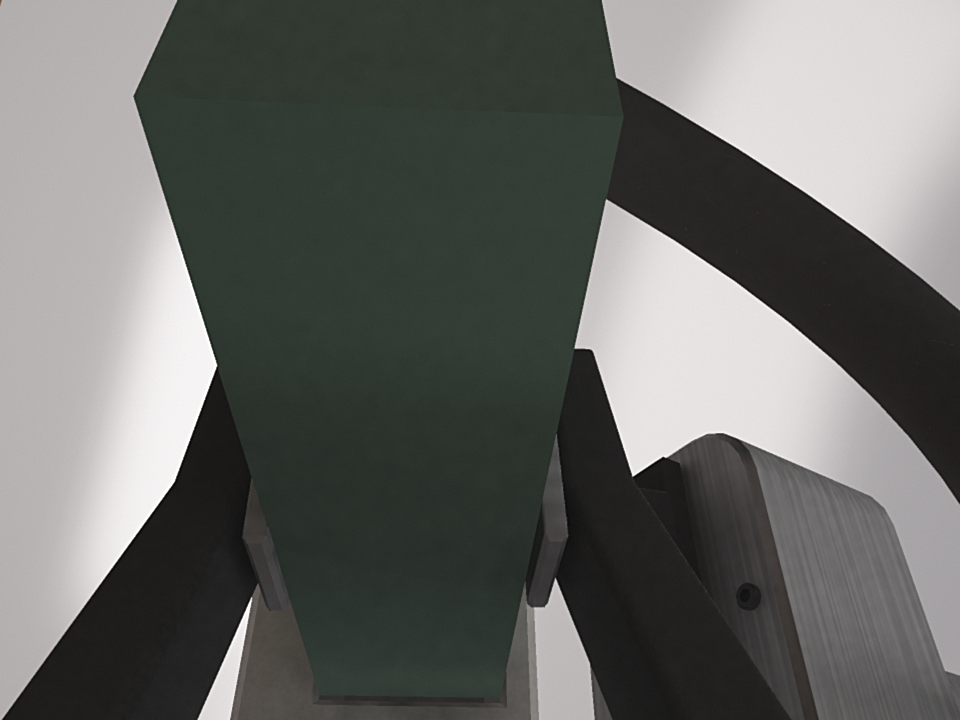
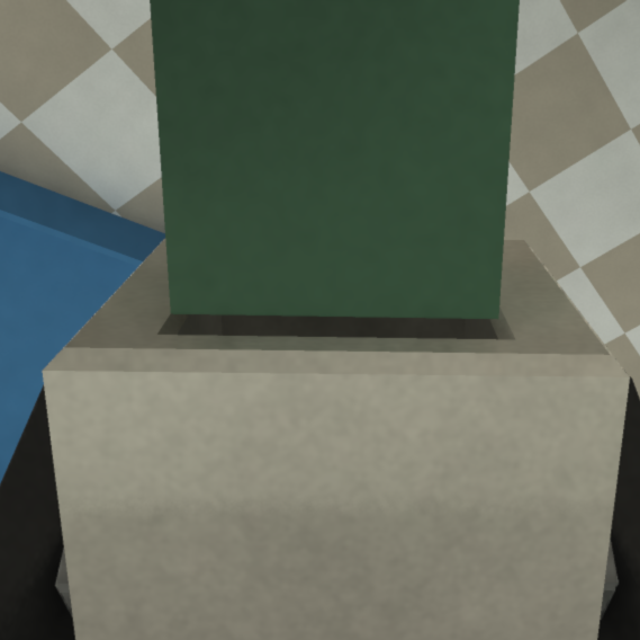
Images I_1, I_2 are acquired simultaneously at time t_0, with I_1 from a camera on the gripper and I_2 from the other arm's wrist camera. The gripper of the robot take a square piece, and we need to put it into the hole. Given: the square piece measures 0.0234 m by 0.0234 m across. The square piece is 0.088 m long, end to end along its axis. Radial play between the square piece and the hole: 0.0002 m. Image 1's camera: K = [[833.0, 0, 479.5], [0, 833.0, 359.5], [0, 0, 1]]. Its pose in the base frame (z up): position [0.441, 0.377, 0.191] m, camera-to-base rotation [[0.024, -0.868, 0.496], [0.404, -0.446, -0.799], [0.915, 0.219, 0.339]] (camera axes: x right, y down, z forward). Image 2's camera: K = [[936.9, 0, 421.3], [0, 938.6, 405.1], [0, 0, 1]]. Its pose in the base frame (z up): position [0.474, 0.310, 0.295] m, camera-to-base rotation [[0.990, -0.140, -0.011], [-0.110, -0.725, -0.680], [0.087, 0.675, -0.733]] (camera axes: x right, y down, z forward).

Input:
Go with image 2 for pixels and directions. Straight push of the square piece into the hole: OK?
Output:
Yes. It's lined up and straight, so guide it straight in.

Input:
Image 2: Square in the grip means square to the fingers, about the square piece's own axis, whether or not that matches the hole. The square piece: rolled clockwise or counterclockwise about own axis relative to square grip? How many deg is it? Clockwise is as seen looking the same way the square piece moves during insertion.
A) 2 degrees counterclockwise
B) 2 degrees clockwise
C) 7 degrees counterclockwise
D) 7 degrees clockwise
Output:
B

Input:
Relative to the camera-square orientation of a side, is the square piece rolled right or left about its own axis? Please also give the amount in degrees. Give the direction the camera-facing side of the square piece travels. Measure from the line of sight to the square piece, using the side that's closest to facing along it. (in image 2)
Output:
left, 1 degree
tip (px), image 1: (414, 609)
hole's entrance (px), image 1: (414, 611)
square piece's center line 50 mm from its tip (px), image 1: (408, 392)
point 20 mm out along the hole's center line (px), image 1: (413, 545)
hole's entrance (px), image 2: (342, 290)
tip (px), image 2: (340, 277)
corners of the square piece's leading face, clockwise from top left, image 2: (217, 245), (465, 250), (498, 319), (170, 314)
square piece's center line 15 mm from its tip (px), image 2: (340, 87)
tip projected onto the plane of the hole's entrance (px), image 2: (340, 290)
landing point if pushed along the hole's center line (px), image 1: (414, 612)
